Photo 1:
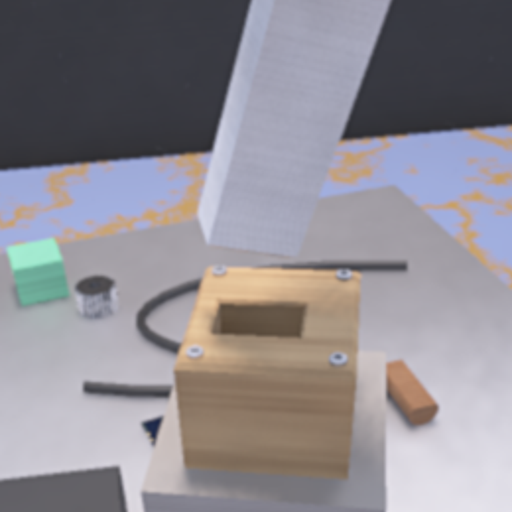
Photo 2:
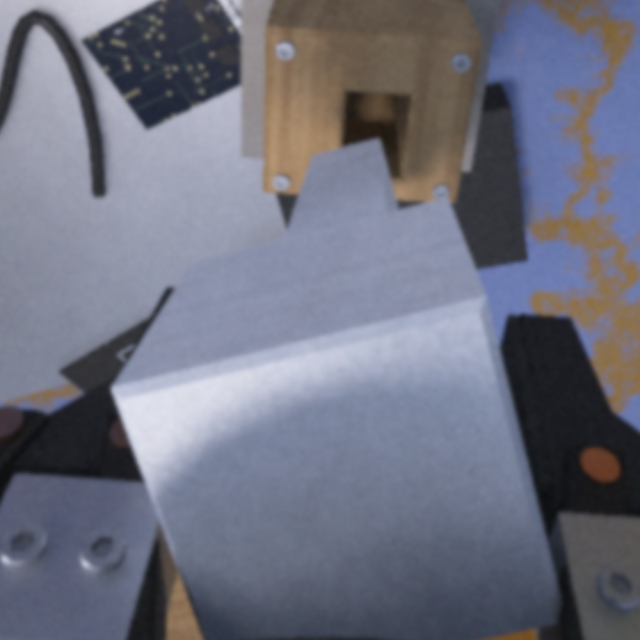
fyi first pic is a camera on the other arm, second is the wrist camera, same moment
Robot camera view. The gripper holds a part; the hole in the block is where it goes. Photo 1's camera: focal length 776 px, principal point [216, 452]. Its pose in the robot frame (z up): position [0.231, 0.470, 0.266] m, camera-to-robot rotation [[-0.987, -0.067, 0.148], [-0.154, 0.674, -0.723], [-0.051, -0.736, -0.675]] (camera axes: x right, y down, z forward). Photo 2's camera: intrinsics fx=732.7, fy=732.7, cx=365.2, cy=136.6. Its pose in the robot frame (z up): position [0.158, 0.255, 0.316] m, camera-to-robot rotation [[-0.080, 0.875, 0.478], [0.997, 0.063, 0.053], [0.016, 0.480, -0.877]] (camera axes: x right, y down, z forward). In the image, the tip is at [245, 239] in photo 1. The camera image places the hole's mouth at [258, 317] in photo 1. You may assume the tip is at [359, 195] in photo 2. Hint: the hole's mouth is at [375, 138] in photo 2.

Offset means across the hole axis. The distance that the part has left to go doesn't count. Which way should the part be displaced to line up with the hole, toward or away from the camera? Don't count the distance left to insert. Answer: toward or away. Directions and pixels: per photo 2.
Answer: toward

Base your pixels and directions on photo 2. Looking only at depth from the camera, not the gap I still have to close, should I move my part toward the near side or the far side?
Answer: Toward the near side.

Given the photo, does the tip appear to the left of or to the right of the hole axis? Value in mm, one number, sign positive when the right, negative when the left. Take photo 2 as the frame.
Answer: -4.7

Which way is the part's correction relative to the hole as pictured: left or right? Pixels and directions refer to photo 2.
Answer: Right

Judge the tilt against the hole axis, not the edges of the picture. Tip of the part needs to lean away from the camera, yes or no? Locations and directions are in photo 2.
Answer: No

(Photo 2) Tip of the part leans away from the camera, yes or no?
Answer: Yes

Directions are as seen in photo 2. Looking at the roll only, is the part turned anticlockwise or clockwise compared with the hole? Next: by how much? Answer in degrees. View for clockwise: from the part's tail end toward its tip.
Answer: 19.3 deg anticlockwise

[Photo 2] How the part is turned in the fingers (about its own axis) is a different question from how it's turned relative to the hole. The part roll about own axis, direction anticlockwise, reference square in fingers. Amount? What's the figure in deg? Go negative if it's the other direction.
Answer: 19.3

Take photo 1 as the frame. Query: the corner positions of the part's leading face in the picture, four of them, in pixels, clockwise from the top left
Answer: [201, 219], [278, 231], [290, 258], [209, 246]

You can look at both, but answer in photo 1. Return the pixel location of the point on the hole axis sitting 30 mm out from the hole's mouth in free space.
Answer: [256, 225]

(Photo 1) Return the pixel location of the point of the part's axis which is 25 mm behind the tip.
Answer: [271, 155]

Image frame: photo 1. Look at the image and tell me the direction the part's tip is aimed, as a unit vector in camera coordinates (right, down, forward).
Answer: [-0.25, 0.71, 0.66]

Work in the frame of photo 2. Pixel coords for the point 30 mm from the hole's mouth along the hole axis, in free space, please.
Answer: [378, 196]

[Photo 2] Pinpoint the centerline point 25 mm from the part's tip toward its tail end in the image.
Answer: [358, 225]

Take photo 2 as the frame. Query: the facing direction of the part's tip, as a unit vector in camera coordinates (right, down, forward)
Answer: [0.00, -0.20, 0.98]

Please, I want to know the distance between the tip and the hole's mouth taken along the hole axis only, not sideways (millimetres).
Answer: 23.7

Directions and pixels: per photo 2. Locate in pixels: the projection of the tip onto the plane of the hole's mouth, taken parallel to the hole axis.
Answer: [358, 149]

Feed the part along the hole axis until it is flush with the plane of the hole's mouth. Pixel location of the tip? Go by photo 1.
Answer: [247, 309]

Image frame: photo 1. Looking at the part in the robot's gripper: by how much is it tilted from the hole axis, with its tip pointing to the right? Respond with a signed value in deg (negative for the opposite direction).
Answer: -17.4

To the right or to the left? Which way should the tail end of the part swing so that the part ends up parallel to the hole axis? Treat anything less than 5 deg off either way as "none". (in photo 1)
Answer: left
